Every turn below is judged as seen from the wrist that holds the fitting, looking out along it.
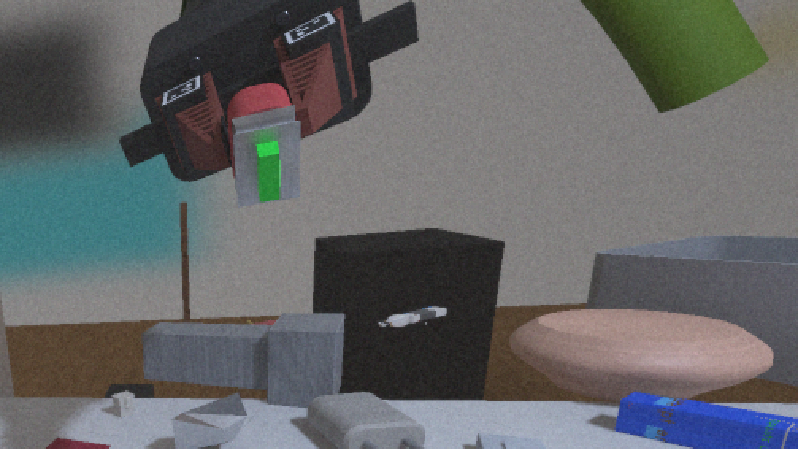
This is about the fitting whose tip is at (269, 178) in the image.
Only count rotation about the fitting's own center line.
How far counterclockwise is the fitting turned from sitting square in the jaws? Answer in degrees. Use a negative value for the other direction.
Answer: 12
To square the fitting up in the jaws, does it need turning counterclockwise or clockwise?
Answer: clockwise
